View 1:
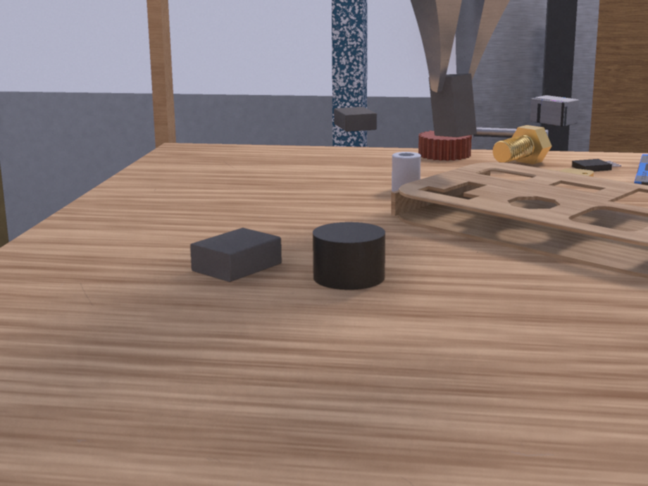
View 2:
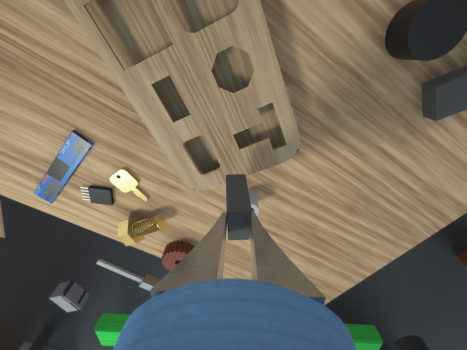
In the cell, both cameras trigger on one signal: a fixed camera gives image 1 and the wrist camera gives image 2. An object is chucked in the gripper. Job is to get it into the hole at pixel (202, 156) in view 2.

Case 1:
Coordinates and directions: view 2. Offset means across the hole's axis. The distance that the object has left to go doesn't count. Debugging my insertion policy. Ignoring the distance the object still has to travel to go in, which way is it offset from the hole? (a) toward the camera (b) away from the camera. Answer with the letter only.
b
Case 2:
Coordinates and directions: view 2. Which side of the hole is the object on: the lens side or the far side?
the far side
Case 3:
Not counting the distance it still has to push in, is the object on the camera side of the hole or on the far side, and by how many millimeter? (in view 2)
On the far side, 12 mm.
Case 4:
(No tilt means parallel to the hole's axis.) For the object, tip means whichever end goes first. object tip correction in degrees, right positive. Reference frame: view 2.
5
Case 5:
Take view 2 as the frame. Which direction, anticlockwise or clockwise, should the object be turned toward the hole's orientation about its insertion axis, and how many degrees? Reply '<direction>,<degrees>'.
anticlockwise,24
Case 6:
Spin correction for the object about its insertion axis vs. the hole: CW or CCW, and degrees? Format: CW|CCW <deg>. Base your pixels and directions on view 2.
CCW 24
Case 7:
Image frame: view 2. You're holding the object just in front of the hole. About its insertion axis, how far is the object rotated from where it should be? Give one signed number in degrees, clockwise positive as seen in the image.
+24°
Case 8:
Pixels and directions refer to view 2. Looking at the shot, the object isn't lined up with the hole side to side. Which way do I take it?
Left
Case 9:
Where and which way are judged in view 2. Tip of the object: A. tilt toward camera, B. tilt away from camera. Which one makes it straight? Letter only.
B
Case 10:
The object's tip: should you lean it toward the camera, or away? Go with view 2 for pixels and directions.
away
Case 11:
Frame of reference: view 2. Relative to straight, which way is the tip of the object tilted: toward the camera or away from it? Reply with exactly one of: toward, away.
toward
